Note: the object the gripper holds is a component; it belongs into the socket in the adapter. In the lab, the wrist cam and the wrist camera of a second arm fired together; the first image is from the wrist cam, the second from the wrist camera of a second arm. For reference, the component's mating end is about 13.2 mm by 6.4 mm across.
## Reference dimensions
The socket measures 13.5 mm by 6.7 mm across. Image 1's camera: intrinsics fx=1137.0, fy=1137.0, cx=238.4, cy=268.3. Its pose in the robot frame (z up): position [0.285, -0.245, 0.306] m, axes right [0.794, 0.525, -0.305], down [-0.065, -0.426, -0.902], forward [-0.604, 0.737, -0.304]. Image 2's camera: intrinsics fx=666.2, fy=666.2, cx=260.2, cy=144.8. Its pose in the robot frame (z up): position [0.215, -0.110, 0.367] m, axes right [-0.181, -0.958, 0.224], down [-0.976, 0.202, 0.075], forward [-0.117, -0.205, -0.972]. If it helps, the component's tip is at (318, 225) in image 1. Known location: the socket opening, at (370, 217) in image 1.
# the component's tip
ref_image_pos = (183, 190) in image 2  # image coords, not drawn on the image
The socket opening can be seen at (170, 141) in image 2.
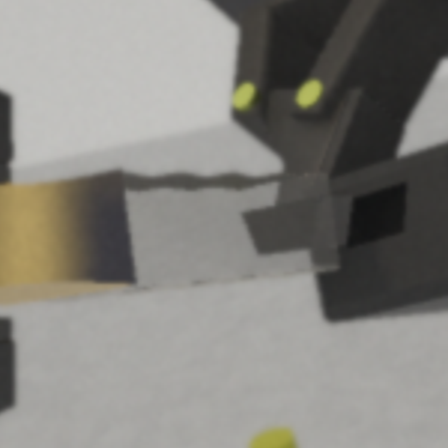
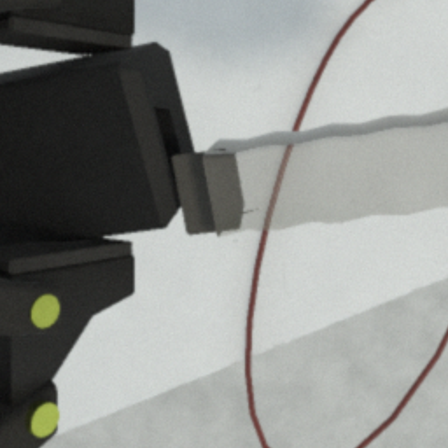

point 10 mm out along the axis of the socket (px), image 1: (330, 215)
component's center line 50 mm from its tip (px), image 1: (52, 240)
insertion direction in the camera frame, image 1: [0.60, -0.02, 0.80]
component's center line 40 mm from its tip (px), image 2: (433, 158)
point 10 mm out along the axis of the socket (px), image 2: (229, 131)
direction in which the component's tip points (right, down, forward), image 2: [-0.98, 0.14, 0.17]
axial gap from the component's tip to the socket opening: 0.4 mm
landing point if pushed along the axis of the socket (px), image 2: (181, 191)
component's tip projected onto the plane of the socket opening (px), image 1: (319, 225)
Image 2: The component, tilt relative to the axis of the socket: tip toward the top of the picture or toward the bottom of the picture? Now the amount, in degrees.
up, 1°
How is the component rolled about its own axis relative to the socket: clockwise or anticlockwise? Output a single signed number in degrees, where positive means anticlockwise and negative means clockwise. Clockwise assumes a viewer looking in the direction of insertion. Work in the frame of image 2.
-6
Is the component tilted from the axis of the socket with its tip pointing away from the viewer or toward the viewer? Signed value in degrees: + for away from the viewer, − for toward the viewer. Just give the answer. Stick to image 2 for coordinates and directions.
-3
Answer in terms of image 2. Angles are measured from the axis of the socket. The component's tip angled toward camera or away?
toward
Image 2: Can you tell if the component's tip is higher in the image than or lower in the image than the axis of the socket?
lower
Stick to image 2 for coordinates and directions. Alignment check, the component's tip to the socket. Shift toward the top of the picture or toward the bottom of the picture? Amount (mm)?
up, 8.2 mm
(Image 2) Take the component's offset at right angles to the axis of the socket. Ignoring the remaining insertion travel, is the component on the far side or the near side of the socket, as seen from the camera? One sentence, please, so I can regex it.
It is on the far side.
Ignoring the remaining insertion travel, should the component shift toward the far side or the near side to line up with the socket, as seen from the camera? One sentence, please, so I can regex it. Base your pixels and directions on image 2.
It should shift toward the near side.
